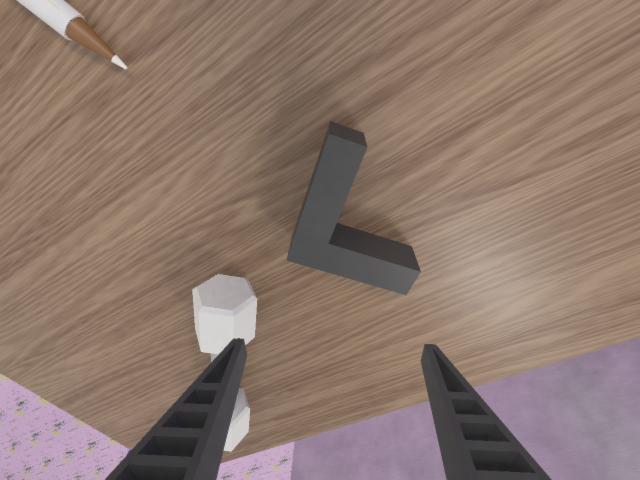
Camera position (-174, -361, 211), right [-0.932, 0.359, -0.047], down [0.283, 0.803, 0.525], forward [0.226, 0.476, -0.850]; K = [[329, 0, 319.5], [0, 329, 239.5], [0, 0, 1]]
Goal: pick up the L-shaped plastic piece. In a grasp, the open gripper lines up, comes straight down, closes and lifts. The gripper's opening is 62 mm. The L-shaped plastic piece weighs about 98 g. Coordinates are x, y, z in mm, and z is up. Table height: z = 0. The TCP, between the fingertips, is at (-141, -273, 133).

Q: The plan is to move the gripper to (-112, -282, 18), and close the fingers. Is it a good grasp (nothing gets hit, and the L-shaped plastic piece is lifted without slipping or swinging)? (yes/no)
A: no
